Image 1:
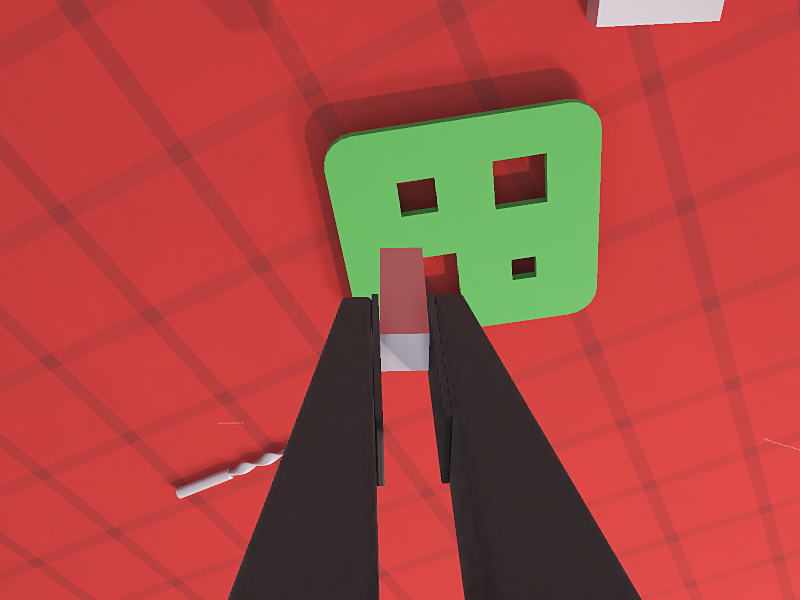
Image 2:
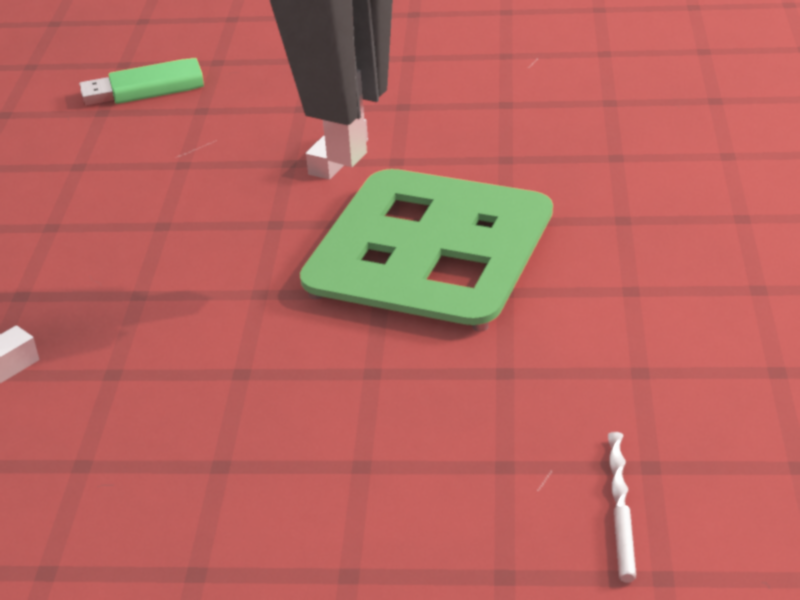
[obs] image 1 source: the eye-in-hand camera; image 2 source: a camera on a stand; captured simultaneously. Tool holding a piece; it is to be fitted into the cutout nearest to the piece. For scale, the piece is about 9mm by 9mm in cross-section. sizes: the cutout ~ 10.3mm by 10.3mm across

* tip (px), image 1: [401, 265]
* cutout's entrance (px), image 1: [417, 197]
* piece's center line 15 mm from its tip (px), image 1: [402, 306]
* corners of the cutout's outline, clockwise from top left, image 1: [396, 183], [434, 177], [438, 211], [401, 217]
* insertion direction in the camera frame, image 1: [-0.05, -0.58, 0.82]
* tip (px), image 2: [346, 156]
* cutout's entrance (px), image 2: [376, 253]
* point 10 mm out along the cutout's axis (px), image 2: [374, 227]
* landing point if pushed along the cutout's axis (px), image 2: [356, 261]
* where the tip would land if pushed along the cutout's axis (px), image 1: [393, 185]

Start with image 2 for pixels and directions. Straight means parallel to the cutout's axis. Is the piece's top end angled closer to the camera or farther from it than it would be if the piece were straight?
It's angled closer to the camera.

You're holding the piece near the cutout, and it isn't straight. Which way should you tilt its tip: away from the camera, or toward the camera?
toward

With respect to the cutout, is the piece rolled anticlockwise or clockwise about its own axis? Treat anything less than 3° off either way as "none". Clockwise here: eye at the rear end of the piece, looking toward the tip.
clockwise

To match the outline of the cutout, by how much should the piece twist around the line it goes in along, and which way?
Anticlockwise, 8°.

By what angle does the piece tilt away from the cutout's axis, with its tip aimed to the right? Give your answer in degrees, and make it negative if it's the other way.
0

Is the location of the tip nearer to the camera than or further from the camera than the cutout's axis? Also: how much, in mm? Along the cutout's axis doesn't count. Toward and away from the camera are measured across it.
3.4 mm nearer

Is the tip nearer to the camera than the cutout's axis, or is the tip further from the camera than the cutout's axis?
nearer

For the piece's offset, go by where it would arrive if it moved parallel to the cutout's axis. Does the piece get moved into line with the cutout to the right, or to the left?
right

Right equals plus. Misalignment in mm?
-6.6 mm

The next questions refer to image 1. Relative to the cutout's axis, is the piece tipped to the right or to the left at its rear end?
left

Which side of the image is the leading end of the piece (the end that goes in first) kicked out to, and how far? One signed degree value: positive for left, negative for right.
-2°
